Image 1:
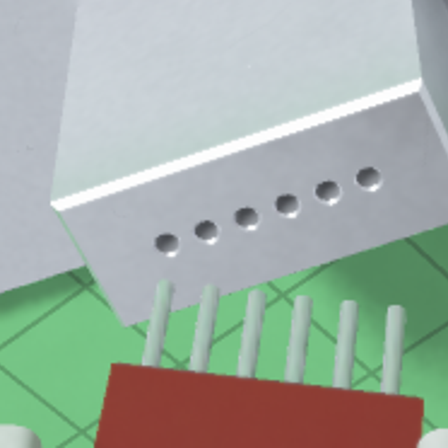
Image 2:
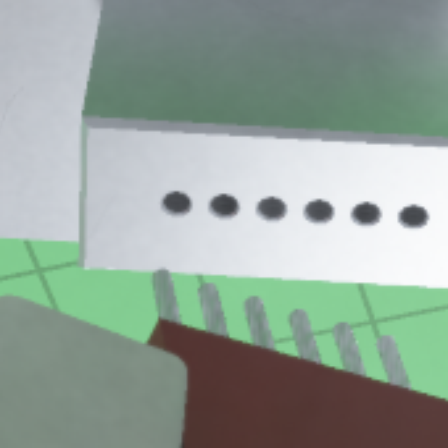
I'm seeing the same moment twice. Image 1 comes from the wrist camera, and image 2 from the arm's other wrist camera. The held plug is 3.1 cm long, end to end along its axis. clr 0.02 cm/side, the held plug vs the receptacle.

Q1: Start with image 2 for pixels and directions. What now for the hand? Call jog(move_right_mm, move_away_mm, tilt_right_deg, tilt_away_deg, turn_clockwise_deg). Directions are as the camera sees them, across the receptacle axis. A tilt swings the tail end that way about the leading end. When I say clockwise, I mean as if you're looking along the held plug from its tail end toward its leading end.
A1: jog(0.8, -0.1, -12, 8, -23)
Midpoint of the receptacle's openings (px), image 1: (267, 212)
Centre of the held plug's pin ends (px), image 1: (280, 297)
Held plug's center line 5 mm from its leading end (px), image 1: (269, 378)
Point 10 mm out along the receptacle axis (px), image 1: (268, 338)
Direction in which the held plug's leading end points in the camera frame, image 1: [0.13, -0.61, 0.79]
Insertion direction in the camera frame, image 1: [0.00, -0.44, 0.90]
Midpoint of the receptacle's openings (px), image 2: (295, 210)
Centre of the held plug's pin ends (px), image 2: (275, 310)
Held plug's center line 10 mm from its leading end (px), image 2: (312, 442)
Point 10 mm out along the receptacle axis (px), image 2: (289, 347)
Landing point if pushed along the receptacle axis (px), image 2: (280, 211)
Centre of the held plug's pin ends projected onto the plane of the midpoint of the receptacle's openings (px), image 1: (278, 207)
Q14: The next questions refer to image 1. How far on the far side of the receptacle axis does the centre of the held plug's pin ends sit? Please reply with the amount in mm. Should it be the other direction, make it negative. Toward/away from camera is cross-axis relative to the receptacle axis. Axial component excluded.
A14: 0
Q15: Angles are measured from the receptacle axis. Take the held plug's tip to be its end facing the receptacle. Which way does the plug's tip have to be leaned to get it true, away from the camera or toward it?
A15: Away
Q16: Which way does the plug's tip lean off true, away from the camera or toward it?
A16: Toward
